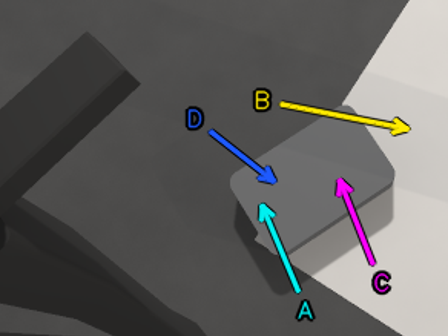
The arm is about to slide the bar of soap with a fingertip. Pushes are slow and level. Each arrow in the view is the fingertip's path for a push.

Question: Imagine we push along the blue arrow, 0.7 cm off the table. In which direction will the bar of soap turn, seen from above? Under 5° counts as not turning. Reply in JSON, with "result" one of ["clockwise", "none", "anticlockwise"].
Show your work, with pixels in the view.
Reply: The push goes from [211, 132] to [273, 180].
In the view, it goes mostly right.
The center of mass is at [314, 180].
The push's line passes below the center of mass.
Pushing right, below the center of mass, turns it counterclockwise.
Answer: {"result": "anticlockwise"}
